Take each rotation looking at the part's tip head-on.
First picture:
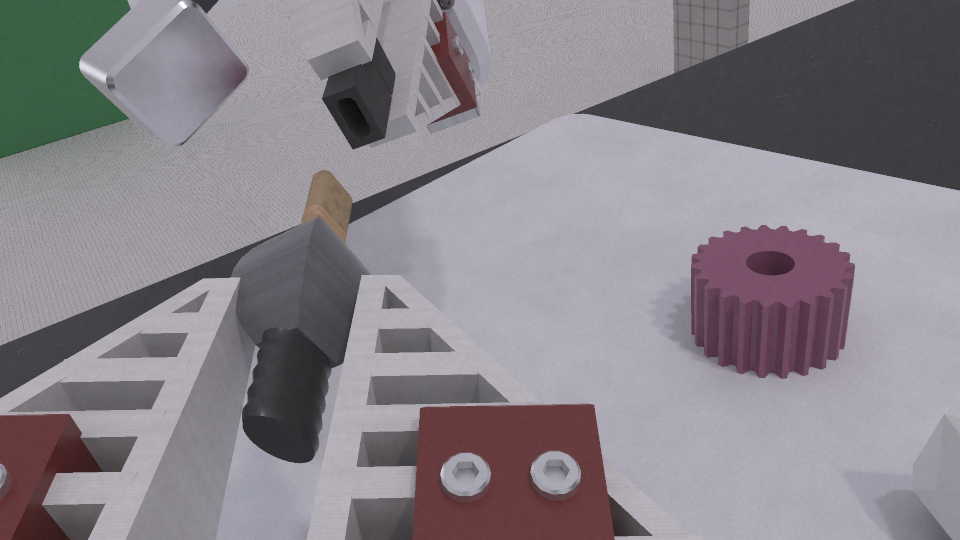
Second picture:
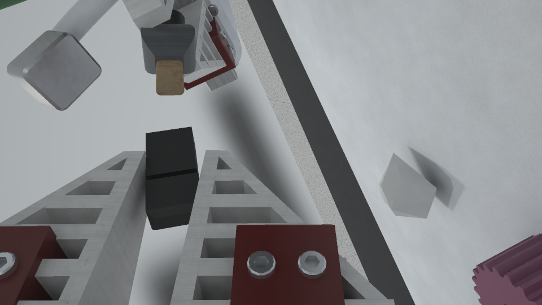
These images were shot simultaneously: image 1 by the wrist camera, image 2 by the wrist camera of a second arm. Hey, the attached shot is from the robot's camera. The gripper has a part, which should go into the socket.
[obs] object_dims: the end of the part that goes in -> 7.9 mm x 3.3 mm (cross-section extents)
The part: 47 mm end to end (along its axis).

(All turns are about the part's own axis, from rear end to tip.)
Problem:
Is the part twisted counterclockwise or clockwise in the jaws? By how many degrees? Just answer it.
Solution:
clockwise, 28.0 degrees
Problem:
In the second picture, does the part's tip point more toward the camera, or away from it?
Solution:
toward
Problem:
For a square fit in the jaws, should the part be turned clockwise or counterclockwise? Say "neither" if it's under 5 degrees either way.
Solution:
counterclockwise
